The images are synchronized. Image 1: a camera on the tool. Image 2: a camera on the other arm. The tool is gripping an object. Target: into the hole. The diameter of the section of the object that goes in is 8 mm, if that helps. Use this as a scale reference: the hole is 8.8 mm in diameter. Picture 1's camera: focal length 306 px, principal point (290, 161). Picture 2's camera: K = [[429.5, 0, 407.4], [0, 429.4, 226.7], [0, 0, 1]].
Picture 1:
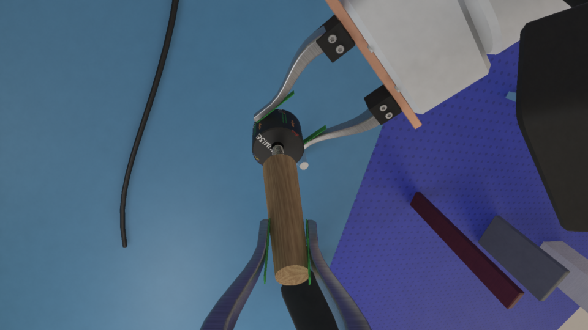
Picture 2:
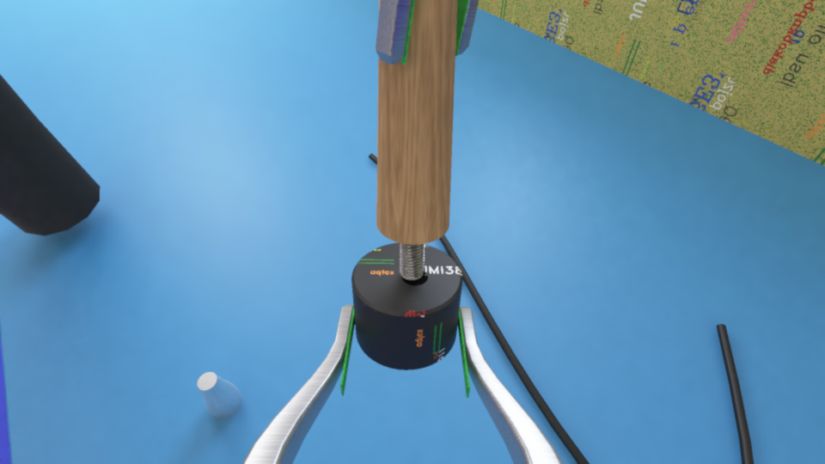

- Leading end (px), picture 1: (277, 149)
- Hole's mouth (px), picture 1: (277, 147)
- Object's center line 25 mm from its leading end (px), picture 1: (280, 171)
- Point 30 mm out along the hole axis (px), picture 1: (279, 175)
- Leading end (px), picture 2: (411, 272)
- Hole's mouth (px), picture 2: (414, 276)
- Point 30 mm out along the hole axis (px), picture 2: (417, 198)
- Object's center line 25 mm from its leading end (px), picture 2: (413, 210)
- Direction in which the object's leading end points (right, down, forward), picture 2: [-0.01, 0.80, 0.60]
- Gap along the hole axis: 1 mm
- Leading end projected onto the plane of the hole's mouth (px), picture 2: (411, 274)
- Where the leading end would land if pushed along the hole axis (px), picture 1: (277, 148)
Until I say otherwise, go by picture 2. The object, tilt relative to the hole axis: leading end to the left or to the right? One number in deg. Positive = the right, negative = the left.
0.0
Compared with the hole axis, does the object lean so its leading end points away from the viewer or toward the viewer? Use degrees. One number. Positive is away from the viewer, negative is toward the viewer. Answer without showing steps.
+2.1
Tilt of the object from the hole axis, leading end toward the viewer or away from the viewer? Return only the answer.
Away
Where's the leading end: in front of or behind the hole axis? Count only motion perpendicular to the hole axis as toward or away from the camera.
Behind
